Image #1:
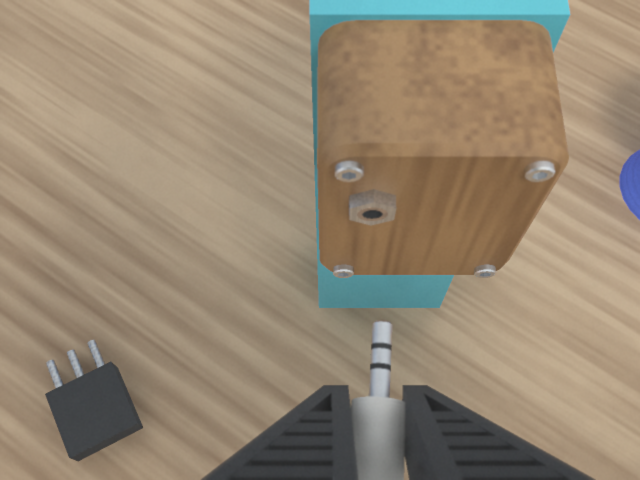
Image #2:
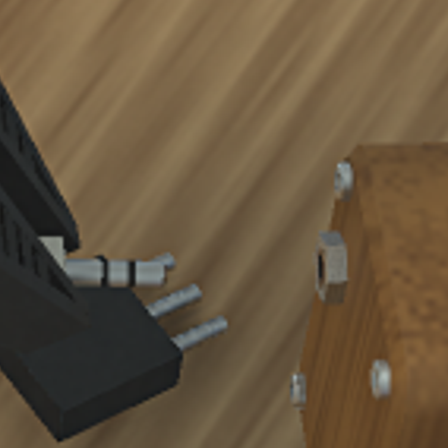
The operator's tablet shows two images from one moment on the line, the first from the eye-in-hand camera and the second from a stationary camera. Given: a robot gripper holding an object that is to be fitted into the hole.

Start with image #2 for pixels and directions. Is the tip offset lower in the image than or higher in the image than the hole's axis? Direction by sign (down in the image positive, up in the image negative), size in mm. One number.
0.5
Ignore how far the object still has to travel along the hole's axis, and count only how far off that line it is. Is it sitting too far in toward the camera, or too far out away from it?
Too far in toward the camera
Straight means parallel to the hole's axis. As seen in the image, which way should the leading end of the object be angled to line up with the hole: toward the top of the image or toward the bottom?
top
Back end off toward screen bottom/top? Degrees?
Toward screen top, 3°
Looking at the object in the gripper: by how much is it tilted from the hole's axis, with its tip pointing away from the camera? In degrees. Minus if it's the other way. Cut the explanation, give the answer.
-3
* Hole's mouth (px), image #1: (372, 214)
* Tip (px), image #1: (382, 321)
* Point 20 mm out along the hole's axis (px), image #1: (375, 316)
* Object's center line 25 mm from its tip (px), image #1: (375, 471)
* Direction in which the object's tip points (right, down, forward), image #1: [0.07, -0.92, 0.40]
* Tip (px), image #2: (165, 275)
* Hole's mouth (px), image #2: (320, 268)
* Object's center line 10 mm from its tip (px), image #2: (90, 272)
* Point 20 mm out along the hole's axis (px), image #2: (172, 271)
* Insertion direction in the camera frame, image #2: [1.00, -0.02, 0.06]
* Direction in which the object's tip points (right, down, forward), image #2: [1.00, 0.04, 0.01]
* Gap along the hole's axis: 21.1 mm
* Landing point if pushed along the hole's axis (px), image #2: (322, 271)
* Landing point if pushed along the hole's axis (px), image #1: (379, 212)
